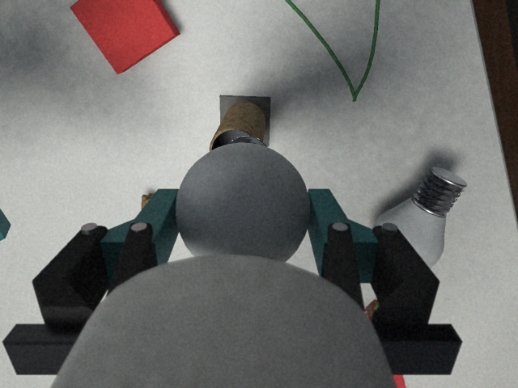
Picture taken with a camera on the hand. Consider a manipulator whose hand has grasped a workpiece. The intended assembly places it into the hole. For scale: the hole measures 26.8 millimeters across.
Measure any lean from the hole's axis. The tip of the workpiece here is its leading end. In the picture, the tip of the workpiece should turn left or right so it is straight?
right

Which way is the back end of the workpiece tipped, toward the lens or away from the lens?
Toward the lens

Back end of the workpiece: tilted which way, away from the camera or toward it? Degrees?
Toward the camera, 3°

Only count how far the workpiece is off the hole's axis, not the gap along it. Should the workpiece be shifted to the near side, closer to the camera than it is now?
No

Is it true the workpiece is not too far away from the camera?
Yes

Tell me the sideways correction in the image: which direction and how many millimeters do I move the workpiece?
Left, 7 mm

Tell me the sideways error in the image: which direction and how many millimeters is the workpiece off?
Right, 7 mm

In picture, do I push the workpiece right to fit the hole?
No
